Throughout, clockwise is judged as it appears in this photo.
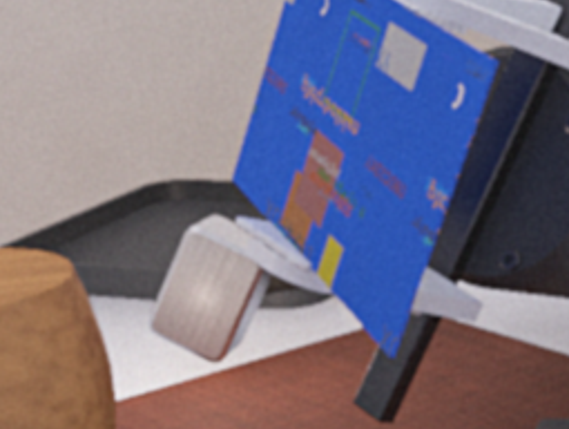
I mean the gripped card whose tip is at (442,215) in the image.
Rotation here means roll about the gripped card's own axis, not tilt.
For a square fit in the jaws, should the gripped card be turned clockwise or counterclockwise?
Clockwise
